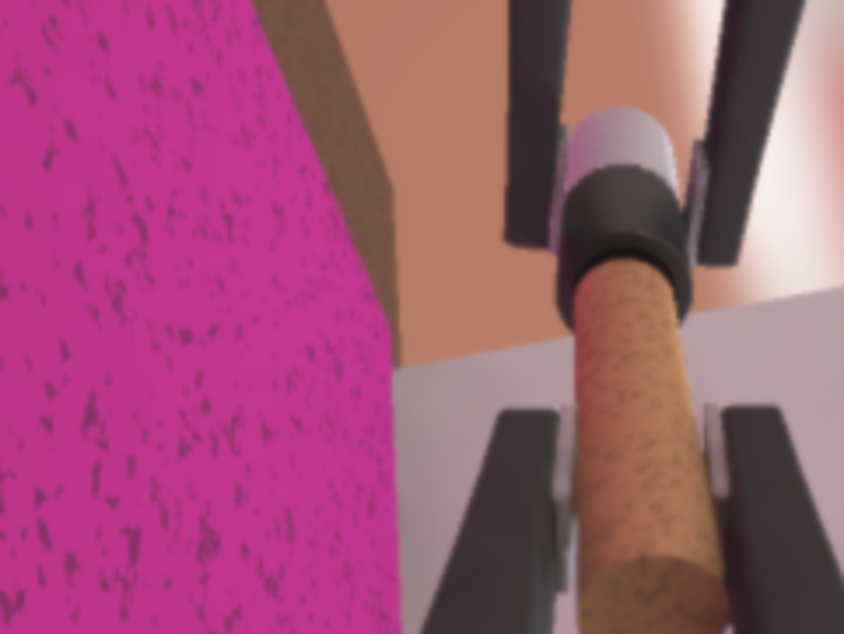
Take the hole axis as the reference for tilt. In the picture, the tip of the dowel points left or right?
left

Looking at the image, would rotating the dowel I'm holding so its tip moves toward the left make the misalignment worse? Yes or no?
Yes

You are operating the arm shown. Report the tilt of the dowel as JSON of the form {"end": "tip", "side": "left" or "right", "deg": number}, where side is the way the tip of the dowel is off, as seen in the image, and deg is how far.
{"end": "tip", "side": "left", "deg": 1.7}
